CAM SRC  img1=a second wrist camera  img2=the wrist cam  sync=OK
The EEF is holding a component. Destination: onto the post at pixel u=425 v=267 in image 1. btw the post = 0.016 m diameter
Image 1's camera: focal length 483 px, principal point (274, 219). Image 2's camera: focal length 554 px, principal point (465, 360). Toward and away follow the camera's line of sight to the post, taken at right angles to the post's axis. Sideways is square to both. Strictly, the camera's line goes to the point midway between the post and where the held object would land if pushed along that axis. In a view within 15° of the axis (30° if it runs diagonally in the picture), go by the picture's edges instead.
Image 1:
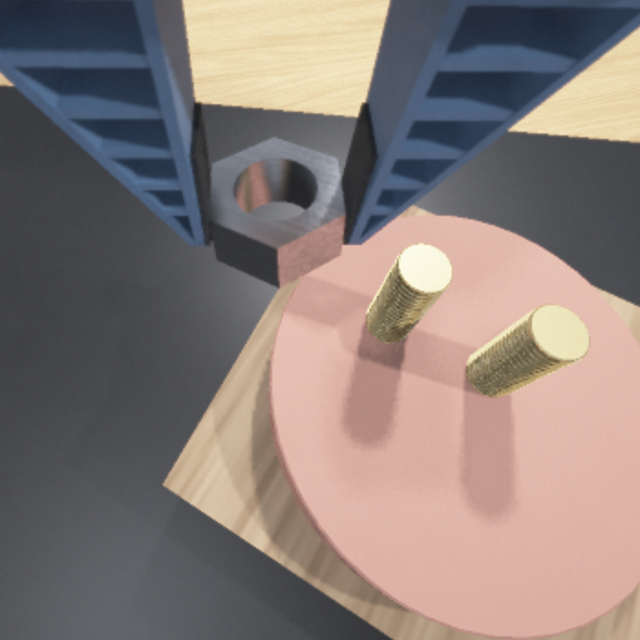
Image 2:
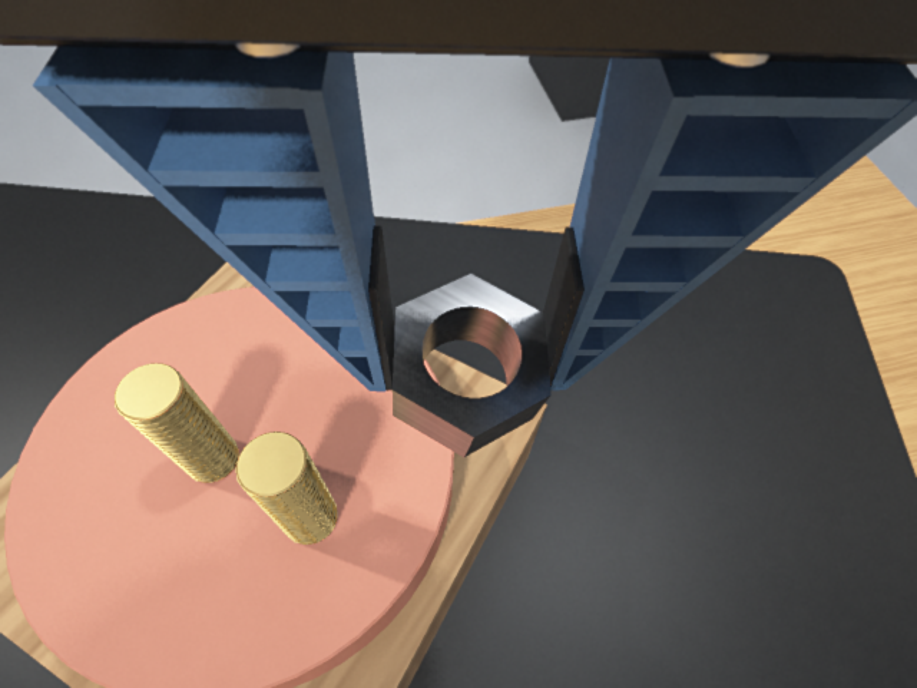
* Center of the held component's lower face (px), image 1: (278, 230)
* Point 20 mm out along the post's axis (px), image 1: (450, 231)
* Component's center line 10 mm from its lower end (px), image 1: (276, 199)
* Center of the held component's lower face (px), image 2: (463, 380)
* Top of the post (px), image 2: (271, 462)
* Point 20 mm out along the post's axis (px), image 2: (243, 424)
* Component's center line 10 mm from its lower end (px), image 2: (469, 359)
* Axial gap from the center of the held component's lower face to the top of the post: 29 mm
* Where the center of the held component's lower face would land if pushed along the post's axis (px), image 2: (459, 441)
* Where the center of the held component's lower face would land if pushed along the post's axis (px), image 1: (273, 284)
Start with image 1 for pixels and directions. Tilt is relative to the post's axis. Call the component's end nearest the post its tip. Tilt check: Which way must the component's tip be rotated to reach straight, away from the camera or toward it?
The tip must be rotated 5° away from the camera.
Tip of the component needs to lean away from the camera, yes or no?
Yes
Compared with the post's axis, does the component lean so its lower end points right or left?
Right
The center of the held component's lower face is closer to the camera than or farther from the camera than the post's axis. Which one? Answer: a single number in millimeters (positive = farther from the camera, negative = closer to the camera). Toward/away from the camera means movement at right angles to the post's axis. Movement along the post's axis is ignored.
-23
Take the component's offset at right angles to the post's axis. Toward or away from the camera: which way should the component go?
Away from the camera
